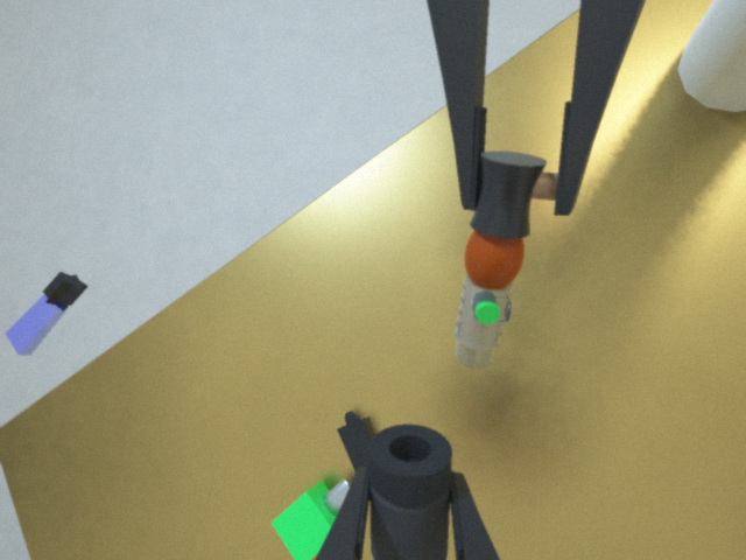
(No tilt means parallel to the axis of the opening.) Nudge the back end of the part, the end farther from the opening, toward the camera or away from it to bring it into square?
Away from it
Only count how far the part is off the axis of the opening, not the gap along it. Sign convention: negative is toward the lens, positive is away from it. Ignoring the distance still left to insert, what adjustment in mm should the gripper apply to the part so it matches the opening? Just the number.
-24
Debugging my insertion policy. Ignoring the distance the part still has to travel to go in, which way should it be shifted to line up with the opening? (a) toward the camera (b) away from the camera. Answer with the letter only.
a
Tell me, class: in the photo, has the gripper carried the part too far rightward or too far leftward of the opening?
It has carried it too far rightward.
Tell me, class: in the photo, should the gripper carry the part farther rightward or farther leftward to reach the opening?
It should carry it farther leftward.
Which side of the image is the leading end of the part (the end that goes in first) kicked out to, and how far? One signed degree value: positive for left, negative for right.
6°
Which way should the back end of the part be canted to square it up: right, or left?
It should be canted left.
